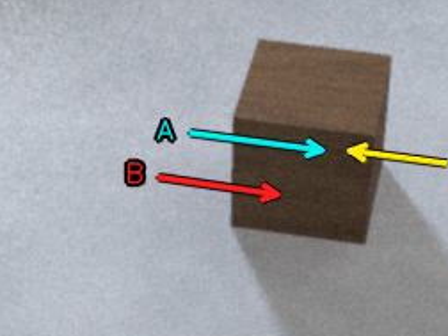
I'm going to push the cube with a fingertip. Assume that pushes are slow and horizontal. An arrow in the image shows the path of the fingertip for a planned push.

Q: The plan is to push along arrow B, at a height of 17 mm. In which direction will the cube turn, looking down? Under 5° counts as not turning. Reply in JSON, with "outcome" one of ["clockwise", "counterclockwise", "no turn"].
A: {"outcome": "counterclockwise"}
